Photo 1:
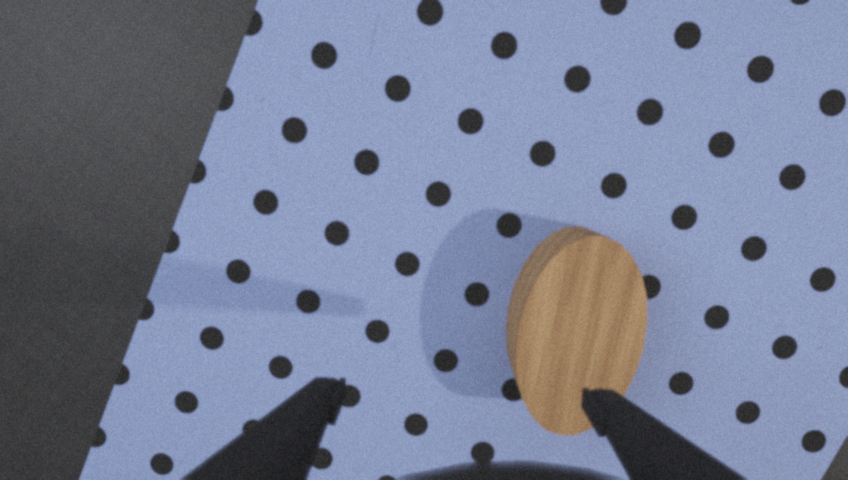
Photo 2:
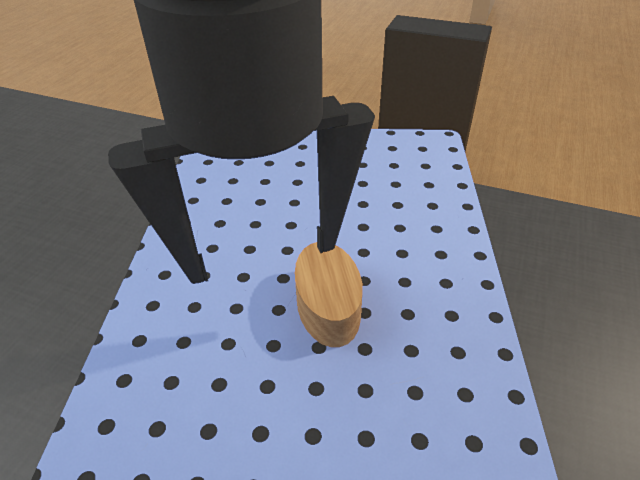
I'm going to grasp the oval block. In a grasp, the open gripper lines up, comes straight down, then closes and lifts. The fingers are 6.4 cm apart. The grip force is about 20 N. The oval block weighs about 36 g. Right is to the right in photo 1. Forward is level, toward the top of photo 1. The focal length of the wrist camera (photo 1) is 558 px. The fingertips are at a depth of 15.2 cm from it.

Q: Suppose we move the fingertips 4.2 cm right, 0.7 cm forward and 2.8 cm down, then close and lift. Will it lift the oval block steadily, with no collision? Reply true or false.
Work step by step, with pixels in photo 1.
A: Open fingertips: (491, 331) and (692, 339)
Their height above the table: 3.1 cm
Way in: clear.
Between the pads: nothing. They close 0.4 cm short of it.
Answer: false

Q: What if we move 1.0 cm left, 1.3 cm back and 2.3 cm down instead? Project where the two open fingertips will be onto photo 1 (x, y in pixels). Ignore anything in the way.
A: (325, 397) and (527, 405)

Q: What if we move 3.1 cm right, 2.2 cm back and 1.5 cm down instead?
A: (457, 435) and (668, 444)

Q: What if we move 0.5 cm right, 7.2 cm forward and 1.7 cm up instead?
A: (352, 113) and (638, 123)
